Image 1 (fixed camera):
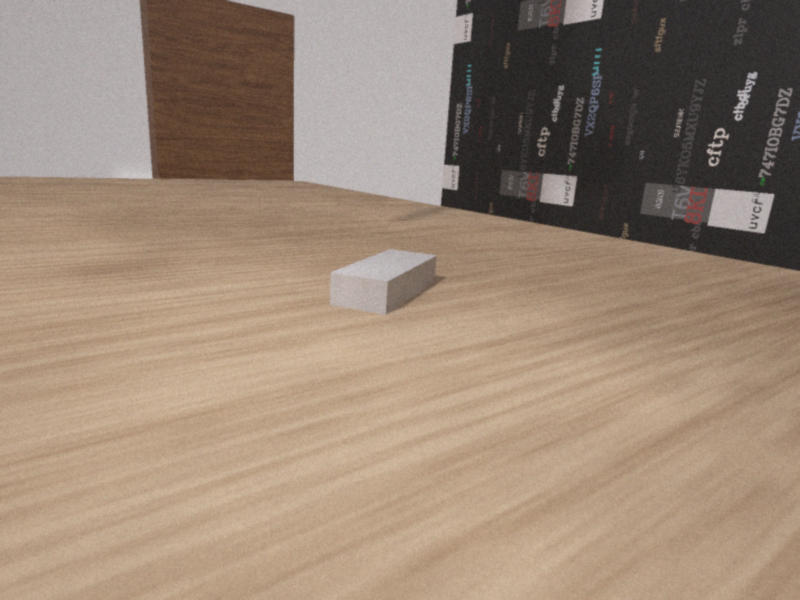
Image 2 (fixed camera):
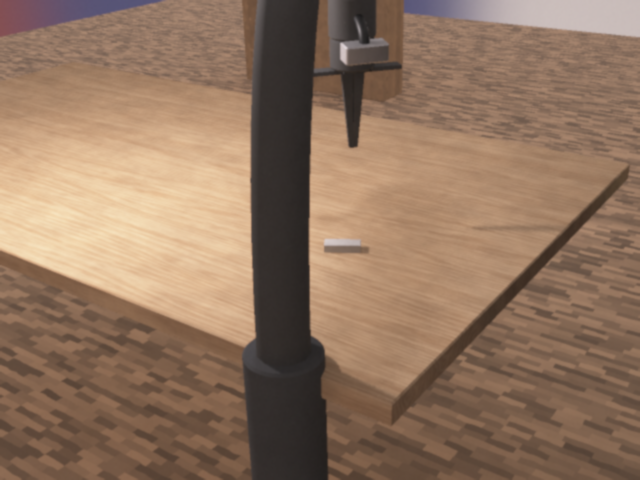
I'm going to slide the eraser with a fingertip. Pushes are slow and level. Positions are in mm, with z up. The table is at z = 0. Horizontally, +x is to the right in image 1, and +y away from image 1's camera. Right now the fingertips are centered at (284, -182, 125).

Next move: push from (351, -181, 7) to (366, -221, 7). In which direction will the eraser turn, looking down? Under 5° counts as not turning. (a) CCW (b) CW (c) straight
b
